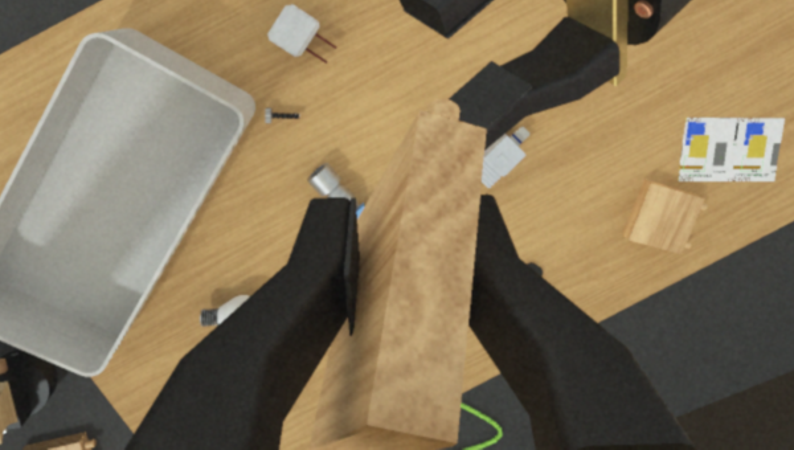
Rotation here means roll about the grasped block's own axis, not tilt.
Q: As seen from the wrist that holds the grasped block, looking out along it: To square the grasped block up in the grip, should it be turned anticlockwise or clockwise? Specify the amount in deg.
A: Anticlockwise, 16.5°
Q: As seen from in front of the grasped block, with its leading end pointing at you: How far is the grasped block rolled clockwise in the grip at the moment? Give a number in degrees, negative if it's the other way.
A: -16.5
